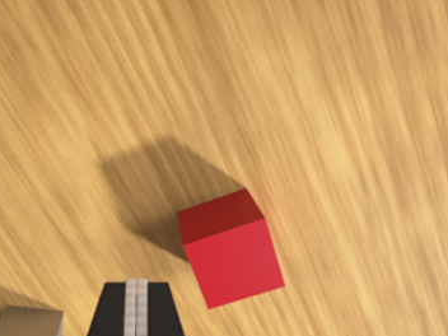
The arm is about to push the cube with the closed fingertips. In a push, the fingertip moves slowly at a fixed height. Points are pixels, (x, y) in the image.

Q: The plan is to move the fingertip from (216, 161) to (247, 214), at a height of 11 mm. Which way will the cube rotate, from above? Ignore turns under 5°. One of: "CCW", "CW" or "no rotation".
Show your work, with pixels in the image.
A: In the image, it goes mostly down.
The center of mass is at (227, 246). Projected to the push's height, it's at (226, 241).
The push's line passes right of the center of mass.
Pushing down, right of the center of mass, turns it clockwise.
Answer: CW
